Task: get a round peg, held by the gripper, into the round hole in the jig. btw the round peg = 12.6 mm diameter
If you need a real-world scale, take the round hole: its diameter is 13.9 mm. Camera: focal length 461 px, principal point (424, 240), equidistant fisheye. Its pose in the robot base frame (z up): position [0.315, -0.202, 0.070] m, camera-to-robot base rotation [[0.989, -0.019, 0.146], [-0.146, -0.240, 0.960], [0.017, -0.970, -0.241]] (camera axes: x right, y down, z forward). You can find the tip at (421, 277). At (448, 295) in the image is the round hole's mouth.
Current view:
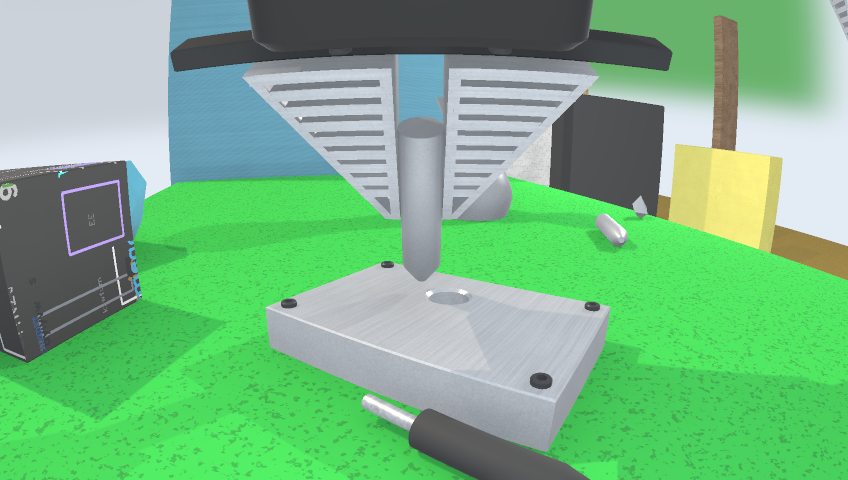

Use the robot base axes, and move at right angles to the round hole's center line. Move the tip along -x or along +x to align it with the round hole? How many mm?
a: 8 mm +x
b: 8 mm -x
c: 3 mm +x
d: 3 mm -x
a

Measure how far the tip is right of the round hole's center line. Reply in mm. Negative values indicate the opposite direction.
-9

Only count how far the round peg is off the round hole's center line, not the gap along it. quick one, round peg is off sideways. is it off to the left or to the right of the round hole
to the left

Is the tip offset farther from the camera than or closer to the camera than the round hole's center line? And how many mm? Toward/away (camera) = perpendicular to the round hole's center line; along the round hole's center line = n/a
farther, 6 mm

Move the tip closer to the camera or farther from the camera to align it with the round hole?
closer

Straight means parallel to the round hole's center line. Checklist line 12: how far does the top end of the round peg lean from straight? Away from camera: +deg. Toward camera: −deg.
-28°

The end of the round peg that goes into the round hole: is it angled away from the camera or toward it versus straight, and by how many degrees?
Away from the camera, 28°

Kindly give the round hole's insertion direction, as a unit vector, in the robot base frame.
[0.00, 0.00, -1.00]

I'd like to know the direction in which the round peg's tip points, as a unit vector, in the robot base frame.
[0.08, 0.46, -0.88]

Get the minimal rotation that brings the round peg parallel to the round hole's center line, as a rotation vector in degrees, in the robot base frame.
[-28, 5, 0]
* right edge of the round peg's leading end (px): (427, 277)
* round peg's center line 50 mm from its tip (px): (421, 152)
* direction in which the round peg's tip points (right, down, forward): [0.00, 0.74, 0.67]
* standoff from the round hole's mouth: 4 mm
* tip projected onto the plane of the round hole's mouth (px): (421, 288)
